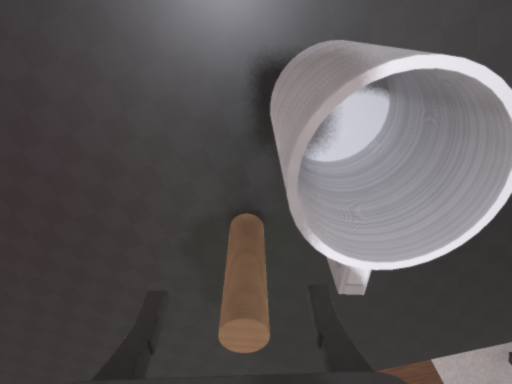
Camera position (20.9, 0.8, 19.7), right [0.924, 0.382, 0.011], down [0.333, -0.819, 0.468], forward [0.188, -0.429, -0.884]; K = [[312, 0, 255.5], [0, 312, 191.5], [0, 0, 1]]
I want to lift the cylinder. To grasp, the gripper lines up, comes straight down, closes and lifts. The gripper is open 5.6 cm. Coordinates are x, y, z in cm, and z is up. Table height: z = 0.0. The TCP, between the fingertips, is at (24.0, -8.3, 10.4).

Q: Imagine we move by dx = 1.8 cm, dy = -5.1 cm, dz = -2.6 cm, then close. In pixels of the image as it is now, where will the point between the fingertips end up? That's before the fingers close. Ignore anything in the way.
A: (237, 330)

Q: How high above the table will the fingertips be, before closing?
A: 7.9 cm

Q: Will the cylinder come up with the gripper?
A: No

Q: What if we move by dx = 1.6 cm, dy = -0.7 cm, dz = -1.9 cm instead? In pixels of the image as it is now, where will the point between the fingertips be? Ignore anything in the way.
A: (266, 282)

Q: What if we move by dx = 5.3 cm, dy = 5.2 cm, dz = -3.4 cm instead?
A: (390, 192)
